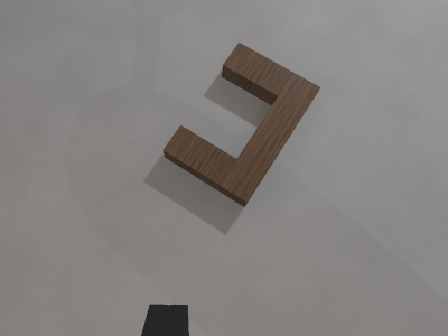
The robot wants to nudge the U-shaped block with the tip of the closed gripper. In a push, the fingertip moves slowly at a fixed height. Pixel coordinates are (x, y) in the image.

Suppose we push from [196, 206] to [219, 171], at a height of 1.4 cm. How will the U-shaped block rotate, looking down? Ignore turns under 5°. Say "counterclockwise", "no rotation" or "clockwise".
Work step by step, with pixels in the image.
In the image, it goes mostly up.
The center of mass is at [249, 127].
The push's line passes through the center of mass.
Pushing up, through the center of mass, slides it with almost no turn.
Answer: no rotation
